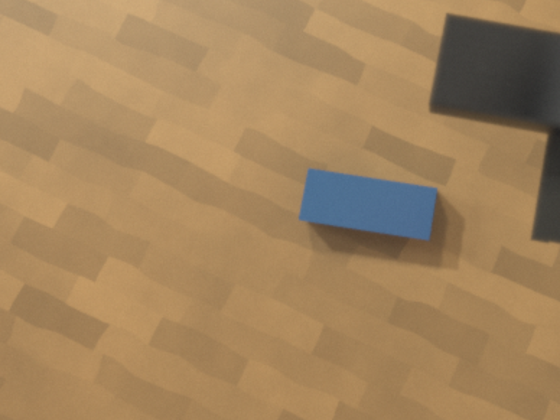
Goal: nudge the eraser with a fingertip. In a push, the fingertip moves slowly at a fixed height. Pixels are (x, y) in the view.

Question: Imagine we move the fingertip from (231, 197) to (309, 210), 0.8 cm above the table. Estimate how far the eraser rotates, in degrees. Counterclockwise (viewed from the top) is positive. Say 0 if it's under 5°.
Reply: 0
